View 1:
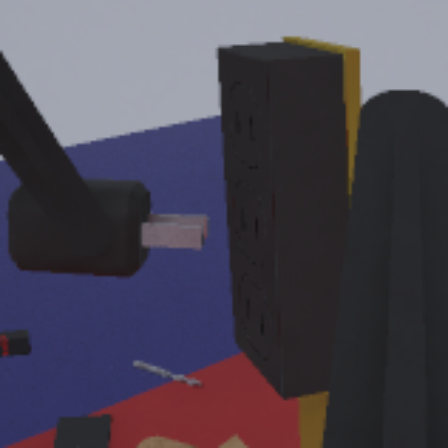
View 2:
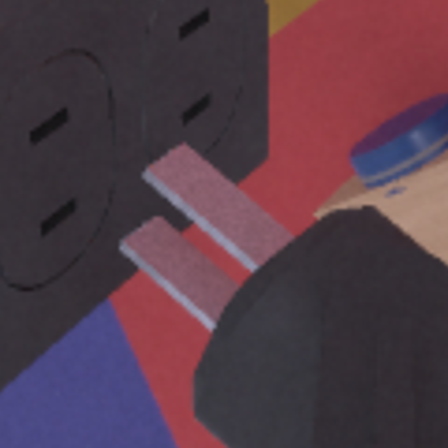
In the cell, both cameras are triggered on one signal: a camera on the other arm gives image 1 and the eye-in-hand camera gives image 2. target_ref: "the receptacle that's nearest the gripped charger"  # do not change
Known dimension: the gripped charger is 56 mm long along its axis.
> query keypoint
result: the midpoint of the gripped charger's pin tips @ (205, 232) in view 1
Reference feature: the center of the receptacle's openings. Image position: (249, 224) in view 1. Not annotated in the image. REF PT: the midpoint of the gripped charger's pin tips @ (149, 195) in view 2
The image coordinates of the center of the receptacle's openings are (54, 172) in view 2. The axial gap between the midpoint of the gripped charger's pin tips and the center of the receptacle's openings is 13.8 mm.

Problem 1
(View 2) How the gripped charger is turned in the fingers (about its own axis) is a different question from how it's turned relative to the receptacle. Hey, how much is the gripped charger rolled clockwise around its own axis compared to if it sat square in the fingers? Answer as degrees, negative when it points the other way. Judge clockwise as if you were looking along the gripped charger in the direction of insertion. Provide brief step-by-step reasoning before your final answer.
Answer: Across its tip, its midline runs from (130, 208) to (167, 182)
Square in the fingers, that would run from (130, 208) to (167, 181)
So it's rolled about 1° clockwise
So: 1
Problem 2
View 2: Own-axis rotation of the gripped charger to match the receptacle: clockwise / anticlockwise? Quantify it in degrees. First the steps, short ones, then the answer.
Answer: Across its tip, its midline runs from (130, 208) to (167, 182)
Matched to the receptacle, that would run from (130, 207) to (167, 183)
So it's rolled about 2° anticlockwise
So: clockwise, 2°
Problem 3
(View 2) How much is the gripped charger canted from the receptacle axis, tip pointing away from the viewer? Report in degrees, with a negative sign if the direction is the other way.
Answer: -11
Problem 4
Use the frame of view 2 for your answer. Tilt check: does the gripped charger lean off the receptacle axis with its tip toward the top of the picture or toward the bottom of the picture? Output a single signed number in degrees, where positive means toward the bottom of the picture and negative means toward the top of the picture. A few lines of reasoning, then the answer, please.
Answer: Tip at (149, 195)
20 mm back along its center line: (281, 310)
If it were straight, that would be at (302, 251)
The difference has a component of 63.2 px toward the bottom of the picture
At about 9.33 px/mm, that's 63.2 / 9.33 = 6.8 mm
Its back end leans asin(6.8 / 20) = 20° that way, so its tip points toward the top of the picture
So: -20
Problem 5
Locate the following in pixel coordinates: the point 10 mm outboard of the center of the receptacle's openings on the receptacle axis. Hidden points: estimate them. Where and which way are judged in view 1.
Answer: (217, 228)
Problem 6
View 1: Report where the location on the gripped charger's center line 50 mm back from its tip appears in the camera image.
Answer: (37, 223)
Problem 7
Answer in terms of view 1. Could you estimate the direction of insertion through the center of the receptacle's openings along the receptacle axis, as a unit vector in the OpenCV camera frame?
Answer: [0.94, -0.13, 0.31]
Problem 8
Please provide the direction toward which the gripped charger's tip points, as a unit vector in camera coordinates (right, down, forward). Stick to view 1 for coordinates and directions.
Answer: [1.00, 0.05, -0.03]
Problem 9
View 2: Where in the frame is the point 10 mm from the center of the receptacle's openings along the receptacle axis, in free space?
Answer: (122, 197)
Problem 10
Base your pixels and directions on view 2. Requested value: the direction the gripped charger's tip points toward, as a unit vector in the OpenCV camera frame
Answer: [-0.72, -0.65, 0.24]
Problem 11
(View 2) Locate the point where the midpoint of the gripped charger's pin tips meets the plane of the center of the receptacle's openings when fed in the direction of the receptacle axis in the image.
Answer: (53, 160)
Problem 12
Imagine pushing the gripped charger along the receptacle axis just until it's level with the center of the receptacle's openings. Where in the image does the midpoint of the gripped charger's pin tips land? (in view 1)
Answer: (251, 225)
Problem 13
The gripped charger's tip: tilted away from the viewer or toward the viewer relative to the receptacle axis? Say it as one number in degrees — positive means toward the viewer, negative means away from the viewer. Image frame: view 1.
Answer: 20
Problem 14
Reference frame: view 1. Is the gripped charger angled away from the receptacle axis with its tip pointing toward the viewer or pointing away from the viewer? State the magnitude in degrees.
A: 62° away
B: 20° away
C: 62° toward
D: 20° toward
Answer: D
